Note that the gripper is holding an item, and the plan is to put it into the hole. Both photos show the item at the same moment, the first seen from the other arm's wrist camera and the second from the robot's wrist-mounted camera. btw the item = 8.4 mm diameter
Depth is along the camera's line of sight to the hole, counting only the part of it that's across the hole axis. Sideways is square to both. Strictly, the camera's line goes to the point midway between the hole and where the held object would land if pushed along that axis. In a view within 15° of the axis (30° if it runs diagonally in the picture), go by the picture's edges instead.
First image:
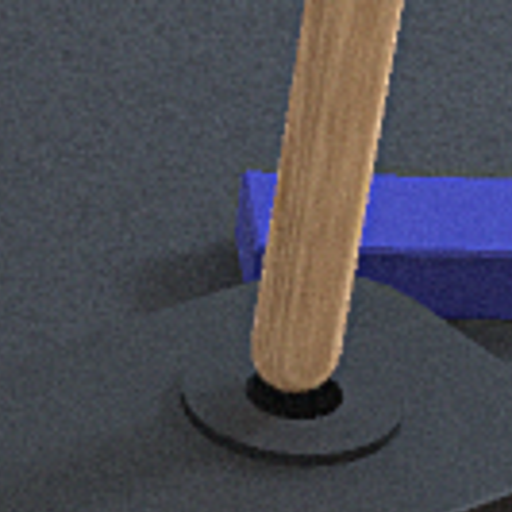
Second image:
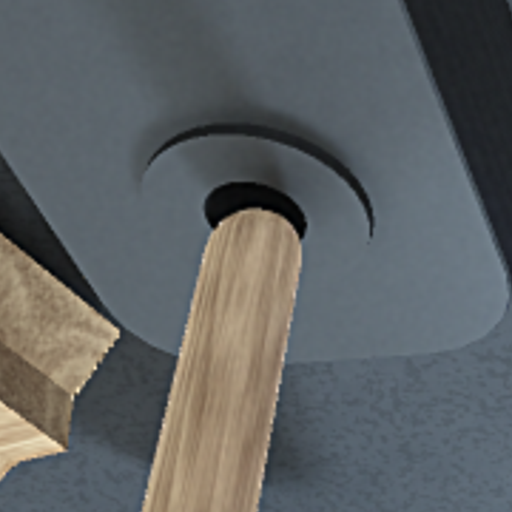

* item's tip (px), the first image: (288, 386)
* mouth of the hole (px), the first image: (293, 392)
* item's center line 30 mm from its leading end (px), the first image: (341, 76)
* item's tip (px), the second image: (261, 218)
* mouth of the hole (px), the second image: (255, 217)
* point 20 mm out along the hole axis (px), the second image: (183, 406)
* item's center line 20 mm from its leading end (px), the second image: (218, 423)
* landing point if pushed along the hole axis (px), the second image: (262, 216)
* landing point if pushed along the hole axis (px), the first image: (288, 389)
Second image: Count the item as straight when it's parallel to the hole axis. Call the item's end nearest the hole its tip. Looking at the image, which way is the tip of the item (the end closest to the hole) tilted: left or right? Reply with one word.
left
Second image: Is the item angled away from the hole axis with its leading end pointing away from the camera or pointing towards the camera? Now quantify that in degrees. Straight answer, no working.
towards, 4 deg
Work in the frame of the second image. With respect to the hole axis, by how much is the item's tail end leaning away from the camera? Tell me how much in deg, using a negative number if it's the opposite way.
4
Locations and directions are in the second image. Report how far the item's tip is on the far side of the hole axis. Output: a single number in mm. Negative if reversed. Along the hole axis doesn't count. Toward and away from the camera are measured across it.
-0.5
